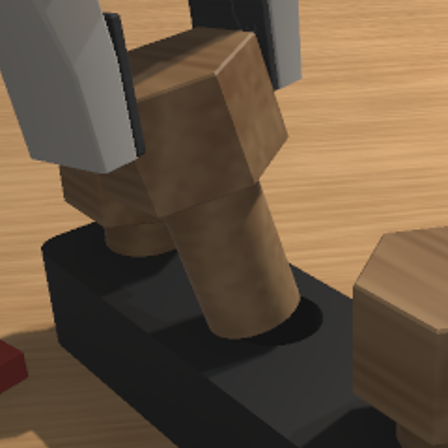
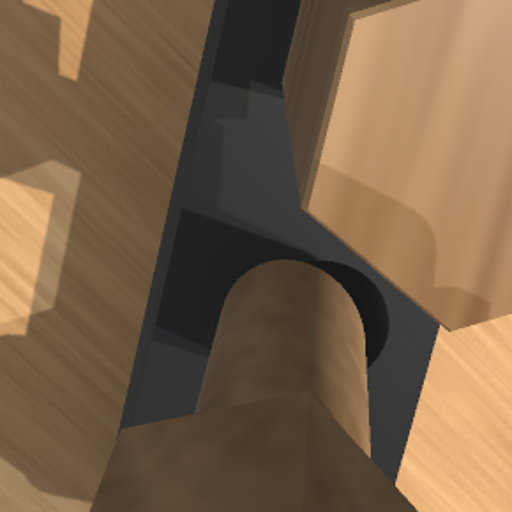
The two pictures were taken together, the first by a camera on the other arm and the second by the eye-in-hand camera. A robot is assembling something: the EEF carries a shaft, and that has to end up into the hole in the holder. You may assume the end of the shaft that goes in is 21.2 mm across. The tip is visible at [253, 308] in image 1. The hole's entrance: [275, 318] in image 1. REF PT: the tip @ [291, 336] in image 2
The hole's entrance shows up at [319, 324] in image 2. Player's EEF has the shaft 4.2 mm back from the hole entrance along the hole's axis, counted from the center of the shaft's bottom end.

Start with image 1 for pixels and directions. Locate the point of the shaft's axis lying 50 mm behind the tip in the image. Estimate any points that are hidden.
[175, 105]

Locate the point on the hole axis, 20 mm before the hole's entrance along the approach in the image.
[271, 240]

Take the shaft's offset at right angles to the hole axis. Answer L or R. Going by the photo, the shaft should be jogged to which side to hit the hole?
R

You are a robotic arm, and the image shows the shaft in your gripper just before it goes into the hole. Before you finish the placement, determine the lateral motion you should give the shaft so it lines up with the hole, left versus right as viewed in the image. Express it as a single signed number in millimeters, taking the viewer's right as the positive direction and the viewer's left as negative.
+4.8 mm

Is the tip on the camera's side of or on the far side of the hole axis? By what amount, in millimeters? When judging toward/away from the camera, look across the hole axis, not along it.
camera's side, 2.0 mm

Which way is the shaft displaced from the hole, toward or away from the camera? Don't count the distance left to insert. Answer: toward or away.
toward

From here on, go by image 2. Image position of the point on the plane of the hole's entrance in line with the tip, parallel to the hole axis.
[288, 311]

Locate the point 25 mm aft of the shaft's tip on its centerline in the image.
[275, 492]

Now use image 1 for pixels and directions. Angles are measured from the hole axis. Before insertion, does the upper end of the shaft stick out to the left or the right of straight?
left

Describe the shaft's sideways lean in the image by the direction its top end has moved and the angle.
Left, 15°

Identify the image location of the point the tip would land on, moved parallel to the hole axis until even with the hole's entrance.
[254, 324]

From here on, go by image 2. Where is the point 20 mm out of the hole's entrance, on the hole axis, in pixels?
[340, 466]

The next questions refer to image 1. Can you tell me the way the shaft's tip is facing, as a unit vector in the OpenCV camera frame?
[0.27, 0.83, 0.48]
